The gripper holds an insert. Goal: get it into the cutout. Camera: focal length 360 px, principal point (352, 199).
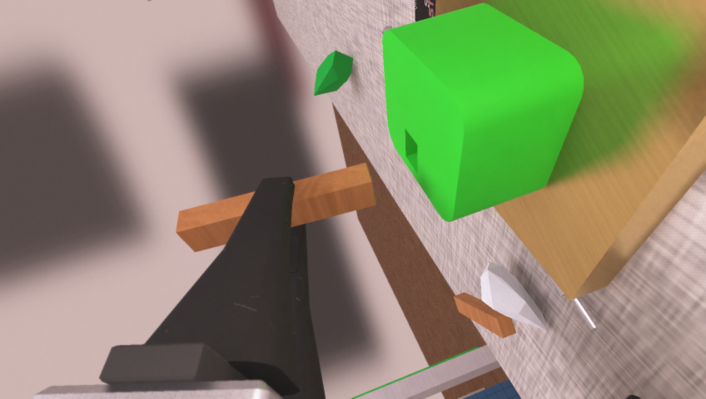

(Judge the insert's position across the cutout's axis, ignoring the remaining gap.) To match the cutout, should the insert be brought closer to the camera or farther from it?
Farther
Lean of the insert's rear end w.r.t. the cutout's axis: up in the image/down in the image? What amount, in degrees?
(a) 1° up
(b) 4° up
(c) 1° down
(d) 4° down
b
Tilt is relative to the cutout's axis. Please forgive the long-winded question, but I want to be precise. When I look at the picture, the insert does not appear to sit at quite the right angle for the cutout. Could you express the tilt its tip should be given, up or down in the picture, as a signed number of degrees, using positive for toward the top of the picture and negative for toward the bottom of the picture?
+4°
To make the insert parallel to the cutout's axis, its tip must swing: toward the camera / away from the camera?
Away
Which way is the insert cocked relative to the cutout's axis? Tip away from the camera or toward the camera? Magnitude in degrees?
7° toward
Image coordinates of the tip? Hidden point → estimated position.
(371, 184)
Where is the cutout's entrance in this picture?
(411, 151)
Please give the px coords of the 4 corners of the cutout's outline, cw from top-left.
(405, 128), (417, 145), (417, 173), (405, 156)
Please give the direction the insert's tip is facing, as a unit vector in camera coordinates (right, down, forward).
[0.97, -0.25, 0.01]
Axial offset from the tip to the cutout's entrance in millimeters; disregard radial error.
23.0 mm
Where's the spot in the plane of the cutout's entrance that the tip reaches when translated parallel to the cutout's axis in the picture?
(422, 167)
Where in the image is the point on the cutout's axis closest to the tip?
(362, 167)
